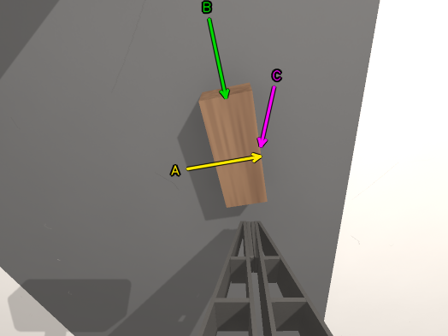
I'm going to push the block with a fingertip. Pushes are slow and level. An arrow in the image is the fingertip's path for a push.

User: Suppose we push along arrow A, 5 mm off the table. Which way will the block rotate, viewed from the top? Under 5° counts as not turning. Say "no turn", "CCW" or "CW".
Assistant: CCW
